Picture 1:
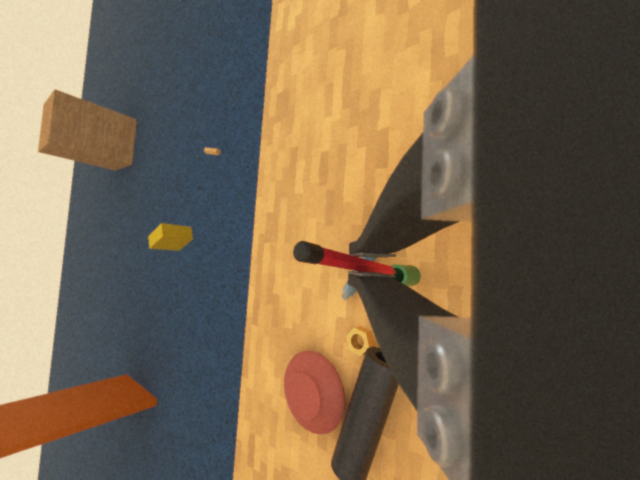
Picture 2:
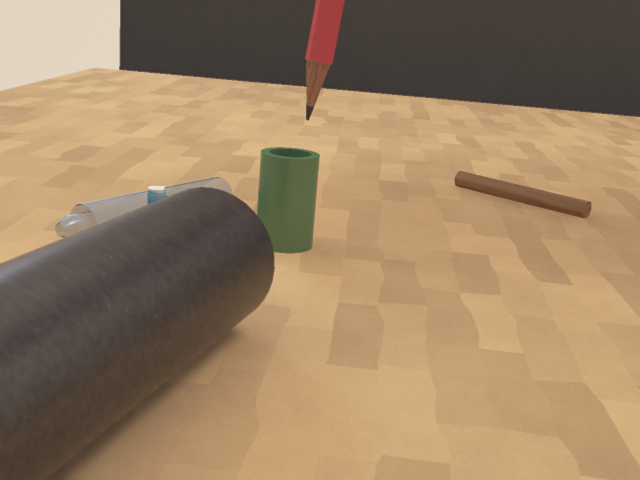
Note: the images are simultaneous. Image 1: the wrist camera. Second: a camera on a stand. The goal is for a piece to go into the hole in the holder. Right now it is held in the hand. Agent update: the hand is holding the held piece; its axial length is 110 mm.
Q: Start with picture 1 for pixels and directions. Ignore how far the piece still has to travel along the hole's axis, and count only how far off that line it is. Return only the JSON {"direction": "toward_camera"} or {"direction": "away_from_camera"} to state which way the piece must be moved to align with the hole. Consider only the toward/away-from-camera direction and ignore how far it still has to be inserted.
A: {"direction": "away_from_camera"}
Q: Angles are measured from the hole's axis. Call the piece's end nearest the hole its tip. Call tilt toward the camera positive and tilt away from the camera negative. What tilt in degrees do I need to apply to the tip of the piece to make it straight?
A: +6°
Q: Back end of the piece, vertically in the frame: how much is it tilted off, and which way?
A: 4°, up
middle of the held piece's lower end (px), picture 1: [396, 272]
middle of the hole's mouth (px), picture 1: [396, 276]
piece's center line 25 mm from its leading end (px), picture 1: [383, 269]
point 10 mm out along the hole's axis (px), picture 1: [389, 276]
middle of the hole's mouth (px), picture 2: [290, 153]
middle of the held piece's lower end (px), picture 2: [307, 120]
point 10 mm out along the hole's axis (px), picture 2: [293, 116]
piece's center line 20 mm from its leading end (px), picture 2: [321, 46]
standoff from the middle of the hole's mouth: 0.0090 m
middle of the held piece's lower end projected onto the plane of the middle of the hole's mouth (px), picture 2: [305, 152]
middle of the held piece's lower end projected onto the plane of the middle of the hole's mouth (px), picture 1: [401, 272]
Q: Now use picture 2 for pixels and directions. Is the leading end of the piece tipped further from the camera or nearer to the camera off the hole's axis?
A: nearer
